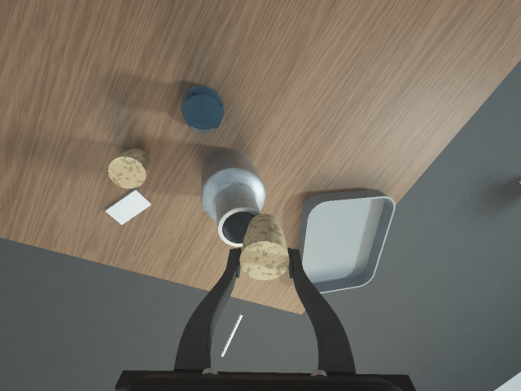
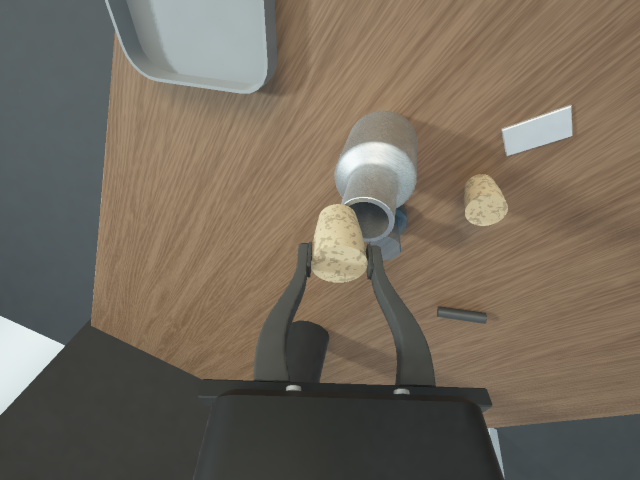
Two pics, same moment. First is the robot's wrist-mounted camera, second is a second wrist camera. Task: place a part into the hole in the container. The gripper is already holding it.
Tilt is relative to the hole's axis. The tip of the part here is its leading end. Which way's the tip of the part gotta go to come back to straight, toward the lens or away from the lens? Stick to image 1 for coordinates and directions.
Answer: Toward
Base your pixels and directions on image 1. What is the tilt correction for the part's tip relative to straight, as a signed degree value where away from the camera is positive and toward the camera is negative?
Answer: -4°
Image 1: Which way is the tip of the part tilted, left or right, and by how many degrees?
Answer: Right, 12 degrees
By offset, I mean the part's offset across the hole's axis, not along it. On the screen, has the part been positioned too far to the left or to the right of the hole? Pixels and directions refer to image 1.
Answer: It has been positioned too far to the right.
